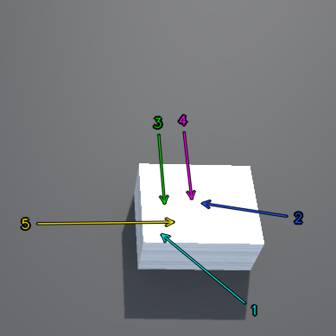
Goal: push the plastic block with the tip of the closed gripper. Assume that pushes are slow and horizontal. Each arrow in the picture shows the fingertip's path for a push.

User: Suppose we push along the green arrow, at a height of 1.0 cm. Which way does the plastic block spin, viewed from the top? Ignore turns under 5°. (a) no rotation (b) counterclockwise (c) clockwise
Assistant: b
